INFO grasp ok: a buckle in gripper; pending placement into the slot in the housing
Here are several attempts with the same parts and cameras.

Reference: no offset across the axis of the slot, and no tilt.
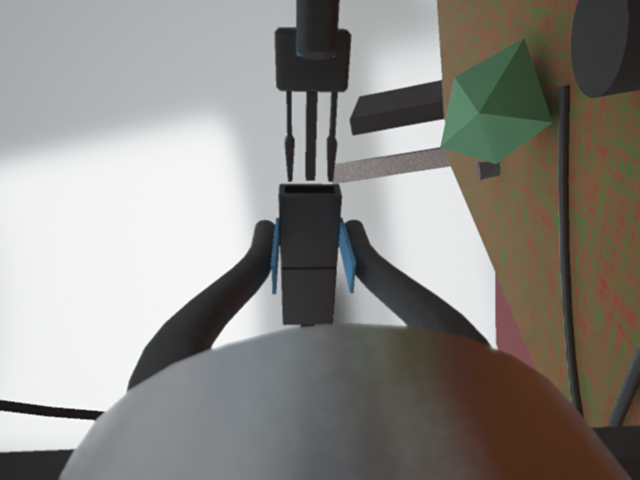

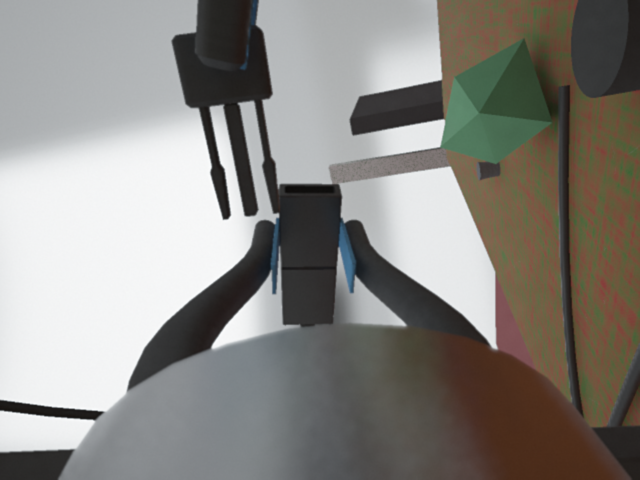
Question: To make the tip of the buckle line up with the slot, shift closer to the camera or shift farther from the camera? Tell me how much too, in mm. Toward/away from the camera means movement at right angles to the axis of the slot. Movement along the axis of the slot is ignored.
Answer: 26.6 mm farther
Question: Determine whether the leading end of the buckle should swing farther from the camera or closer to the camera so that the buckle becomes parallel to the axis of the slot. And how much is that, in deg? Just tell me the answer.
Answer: 16 degrees farther
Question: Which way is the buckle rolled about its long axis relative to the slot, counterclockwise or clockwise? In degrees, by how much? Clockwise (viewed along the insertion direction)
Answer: 0 degrees
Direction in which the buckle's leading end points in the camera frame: [0.12, 0.94, 0.32]
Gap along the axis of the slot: 5.9 mm

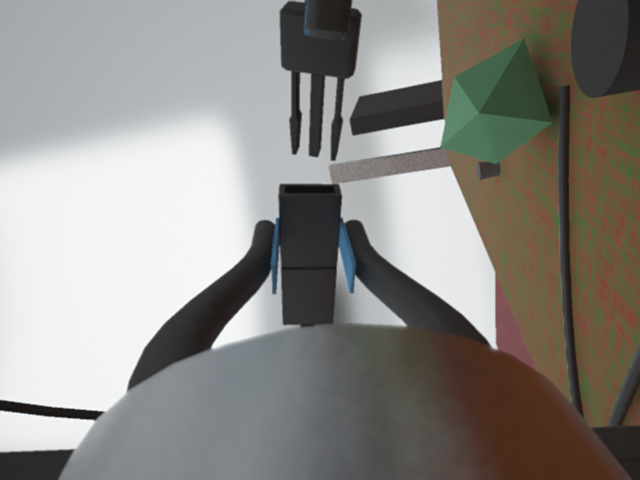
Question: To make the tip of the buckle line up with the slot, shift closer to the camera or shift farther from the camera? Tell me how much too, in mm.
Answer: 6.5 mm closer
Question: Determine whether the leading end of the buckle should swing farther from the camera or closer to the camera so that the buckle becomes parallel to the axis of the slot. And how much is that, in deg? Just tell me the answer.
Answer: 14 degrees closer
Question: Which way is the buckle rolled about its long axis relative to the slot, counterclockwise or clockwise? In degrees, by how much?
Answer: 14 degrees clockwise
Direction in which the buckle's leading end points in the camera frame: [-0.05, 0.67, 0.74]
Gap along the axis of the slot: 10.2 mm
